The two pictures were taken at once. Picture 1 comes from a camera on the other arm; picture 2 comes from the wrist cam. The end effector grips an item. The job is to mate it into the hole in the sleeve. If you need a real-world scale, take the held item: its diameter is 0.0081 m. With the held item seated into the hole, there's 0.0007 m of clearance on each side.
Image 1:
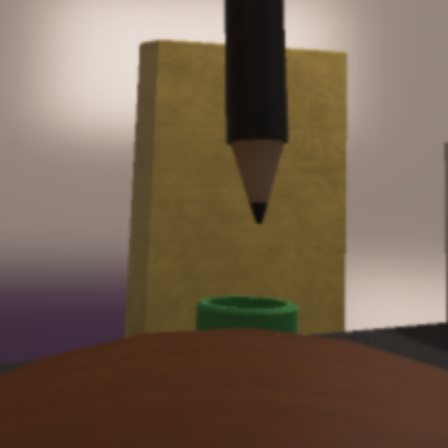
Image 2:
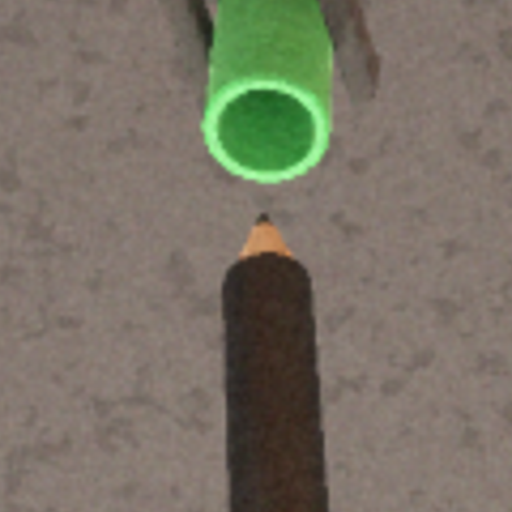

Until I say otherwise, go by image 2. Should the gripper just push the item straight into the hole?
Not yet. Swing the item's back end 5° left and 3° closer to the camera, pivoting on its leading end. Shift the item 3.6 mm closer to the camera. Then guide it straight in.
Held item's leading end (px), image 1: (259, 223)
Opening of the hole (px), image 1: (247, 302)
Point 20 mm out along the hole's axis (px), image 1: (252, 129)
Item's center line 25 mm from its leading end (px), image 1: (254, 26)
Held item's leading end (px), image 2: (263, 216)
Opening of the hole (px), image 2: (266, 131)
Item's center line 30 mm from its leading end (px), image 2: (275, 448)
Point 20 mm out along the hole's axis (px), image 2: (256, 258)
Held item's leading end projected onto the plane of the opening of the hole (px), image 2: (267, 162)
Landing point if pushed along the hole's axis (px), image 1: (257, 298)
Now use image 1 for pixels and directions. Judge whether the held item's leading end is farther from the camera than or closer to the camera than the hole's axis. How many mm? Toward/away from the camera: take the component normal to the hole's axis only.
Farther, 3.4 mm
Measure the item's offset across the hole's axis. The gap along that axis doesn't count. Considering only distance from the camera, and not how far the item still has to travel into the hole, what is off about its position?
It is too far from the camera
